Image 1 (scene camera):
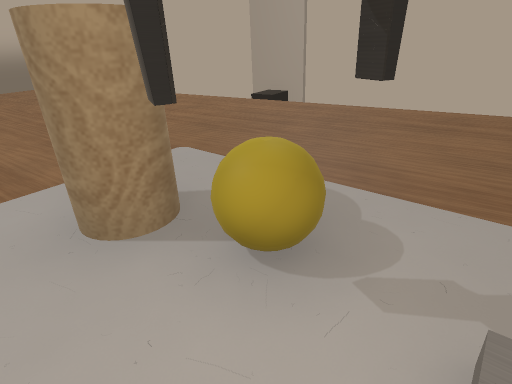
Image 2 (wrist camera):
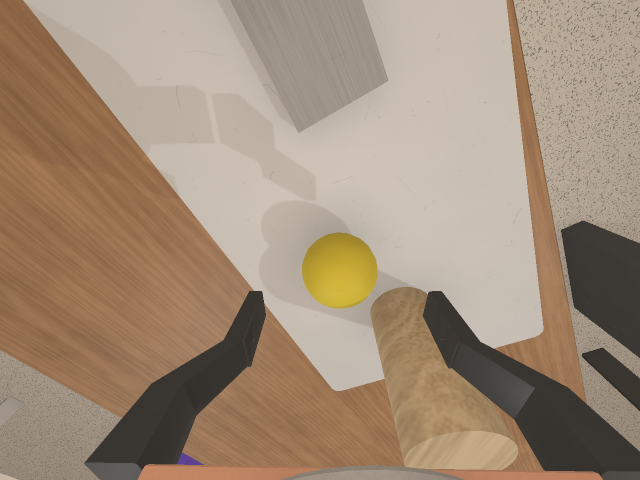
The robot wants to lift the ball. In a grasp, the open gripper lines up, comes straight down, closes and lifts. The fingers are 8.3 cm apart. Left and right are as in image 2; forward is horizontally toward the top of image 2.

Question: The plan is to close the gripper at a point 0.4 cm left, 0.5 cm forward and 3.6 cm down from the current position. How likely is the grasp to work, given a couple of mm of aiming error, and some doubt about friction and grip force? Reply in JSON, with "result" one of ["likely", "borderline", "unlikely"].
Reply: {"result": "unlikely"}
